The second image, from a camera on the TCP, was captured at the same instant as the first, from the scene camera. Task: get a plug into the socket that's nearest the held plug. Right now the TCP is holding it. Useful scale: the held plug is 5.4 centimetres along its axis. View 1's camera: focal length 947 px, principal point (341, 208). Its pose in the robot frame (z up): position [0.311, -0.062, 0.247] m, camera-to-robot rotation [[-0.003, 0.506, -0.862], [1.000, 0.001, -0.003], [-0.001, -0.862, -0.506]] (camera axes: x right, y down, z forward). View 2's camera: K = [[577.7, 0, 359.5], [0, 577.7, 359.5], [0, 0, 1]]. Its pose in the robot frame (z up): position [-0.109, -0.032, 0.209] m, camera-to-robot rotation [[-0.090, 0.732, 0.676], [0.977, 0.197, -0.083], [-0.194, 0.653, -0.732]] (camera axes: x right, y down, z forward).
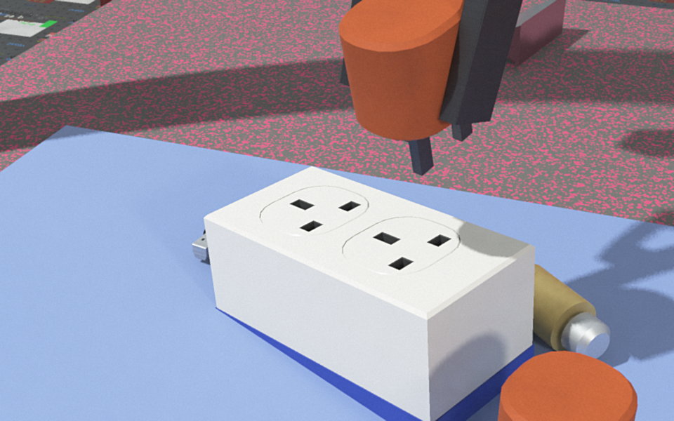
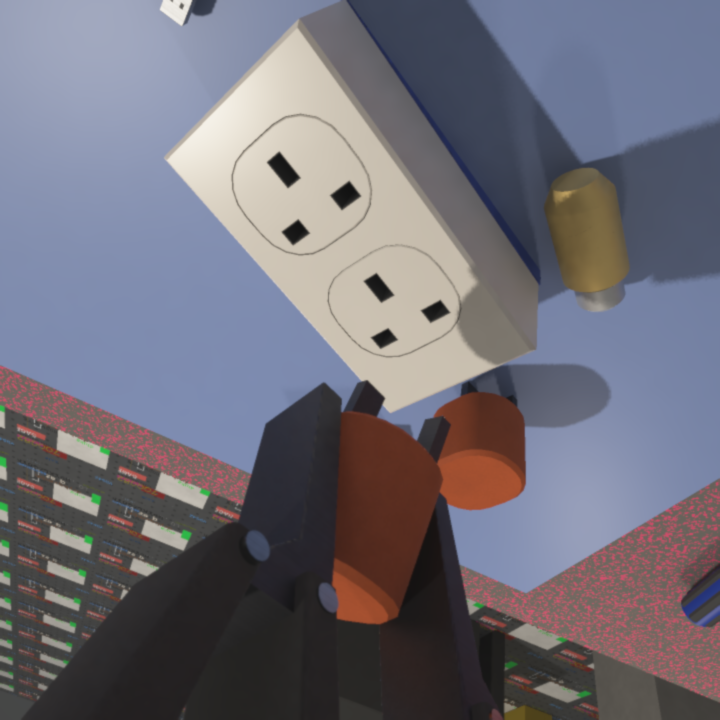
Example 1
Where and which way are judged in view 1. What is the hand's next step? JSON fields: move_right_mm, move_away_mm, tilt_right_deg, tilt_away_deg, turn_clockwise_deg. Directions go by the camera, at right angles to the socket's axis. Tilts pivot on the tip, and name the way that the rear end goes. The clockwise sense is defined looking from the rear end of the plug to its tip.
{"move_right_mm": -9.1, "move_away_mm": 5.0, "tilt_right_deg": 6, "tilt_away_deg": 14, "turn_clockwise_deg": 0}
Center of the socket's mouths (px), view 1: (401, 244)
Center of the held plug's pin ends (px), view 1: (422, 145)
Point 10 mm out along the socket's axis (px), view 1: (400, 220)
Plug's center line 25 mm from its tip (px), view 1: (413, 86)
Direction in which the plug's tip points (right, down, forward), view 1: [0.17, 0.75, 0.64]
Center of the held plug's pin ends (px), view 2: (388, 405)
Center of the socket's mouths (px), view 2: (392, 304)
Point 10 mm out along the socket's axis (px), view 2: (386, 321)
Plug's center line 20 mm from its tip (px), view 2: (362, 464)
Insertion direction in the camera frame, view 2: [0.25, -0.59, 0.77]
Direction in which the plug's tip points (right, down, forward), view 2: [0.37, -0.72, 0.58]
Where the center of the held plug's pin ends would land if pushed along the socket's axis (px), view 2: (415, 323)
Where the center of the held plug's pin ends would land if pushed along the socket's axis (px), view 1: (425, 249)
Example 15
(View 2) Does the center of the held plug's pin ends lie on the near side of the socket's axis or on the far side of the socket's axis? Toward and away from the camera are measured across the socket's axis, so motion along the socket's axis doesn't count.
Far side
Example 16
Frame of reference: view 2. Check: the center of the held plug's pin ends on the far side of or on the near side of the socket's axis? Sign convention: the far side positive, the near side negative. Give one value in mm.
4.1
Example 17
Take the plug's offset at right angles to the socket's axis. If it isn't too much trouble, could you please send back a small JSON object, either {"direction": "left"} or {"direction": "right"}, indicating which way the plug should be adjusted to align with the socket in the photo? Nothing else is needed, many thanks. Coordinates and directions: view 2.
{"direction": "left"}
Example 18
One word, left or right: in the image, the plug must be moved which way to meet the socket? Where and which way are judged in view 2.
left
